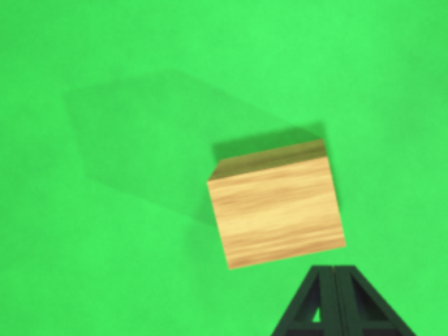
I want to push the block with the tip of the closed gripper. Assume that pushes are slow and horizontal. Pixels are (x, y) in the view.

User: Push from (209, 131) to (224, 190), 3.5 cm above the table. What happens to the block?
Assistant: It slides, and turns counterclockwise by about 15° (seen from above).
